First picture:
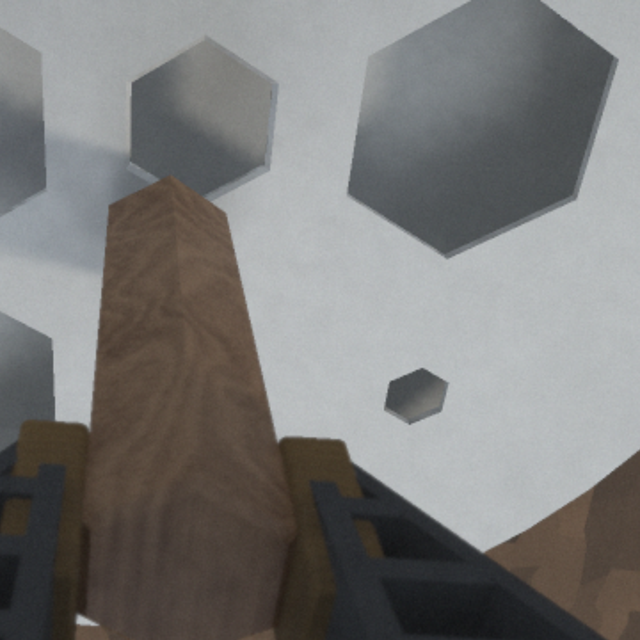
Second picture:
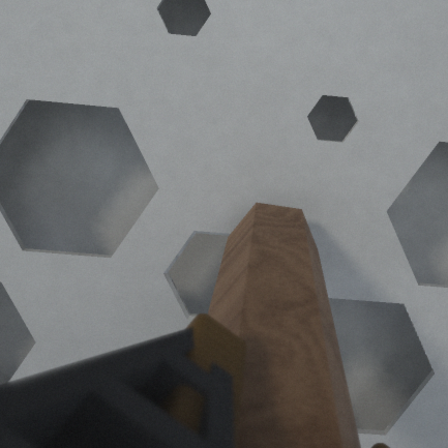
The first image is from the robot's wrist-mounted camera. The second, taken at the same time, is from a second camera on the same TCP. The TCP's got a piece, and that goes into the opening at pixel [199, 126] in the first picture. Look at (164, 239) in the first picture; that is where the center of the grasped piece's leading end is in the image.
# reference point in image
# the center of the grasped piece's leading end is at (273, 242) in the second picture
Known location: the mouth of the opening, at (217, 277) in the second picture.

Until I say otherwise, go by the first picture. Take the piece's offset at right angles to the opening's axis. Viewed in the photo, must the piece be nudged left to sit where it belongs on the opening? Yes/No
No

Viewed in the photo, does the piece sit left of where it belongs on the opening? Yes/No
Yes

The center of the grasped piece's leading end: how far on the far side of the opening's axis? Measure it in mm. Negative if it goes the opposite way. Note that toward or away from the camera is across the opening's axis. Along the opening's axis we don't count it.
20.5

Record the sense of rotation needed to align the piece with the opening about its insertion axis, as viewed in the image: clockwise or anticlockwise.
anticlockwise

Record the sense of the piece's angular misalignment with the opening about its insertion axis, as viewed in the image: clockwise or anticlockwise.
clockwise

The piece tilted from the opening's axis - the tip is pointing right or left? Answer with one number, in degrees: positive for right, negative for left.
-1

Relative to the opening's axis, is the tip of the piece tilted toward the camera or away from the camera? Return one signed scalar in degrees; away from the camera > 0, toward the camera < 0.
3

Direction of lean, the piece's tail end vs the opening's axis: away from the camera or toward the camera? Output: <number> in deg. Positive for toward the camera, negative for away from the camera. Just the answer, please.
3

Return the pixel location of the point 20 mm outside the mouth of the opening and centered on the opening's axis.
(203, 160)

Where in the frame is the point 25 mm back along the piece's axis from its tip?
(167, 286)

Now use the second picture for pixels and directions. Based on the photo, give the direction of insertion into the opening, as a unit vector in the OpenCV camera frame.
[-0.04, -0.16, 0.99]

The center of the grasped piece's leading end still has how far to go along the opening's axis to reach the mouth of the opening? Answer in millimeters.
6.4 mm

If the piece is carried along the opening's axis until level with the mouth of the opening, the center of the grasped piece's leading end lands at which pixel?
(272, 236)

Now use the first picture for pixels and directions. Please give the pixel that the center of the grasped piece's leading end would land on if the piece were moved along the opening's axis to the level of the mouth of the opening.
(164, 227)

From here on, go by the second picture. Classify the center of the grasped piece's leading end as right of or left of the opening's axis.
Right

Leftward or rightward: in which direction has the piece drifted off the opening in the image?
Rightward

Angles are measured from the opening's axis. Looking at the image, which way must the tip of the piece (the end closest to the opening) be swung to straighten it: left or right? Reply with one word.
left
